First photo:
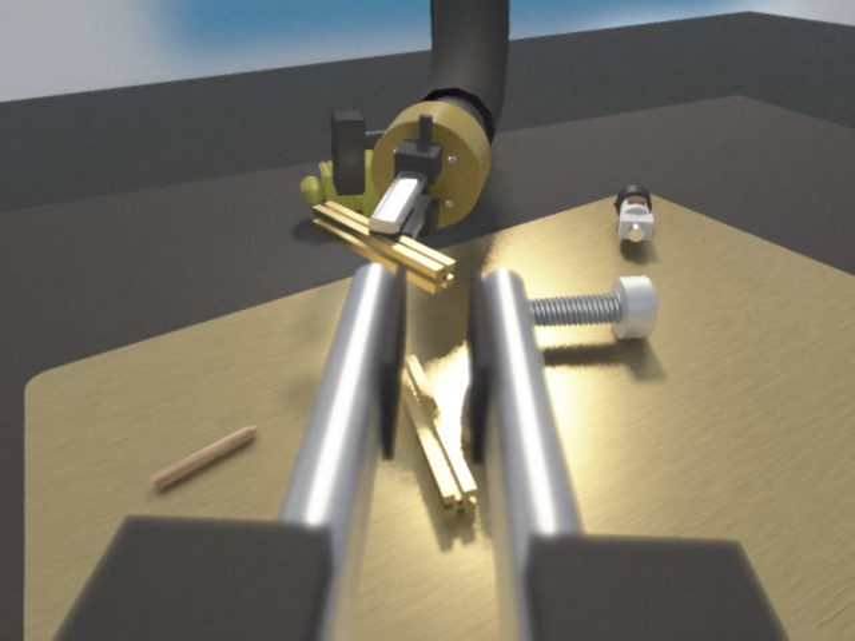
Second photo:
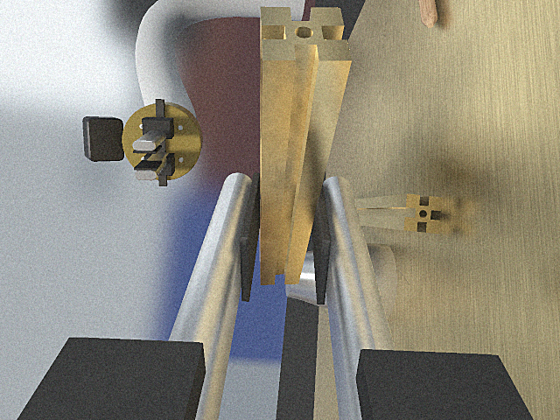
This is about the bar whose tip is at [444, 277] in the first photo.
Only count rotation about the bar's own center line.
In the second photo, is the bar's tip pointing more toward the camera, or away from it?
away
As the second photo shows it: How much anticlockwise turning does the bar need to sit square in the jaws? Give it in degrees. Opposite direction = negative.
-5.1
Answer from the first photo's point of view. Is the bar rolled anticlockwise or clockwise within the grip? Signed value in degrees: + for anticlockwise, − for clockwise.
-5.1
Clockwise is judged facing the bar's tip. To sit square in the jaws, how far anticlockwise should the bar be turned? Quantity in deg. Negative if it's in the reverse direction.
5.1
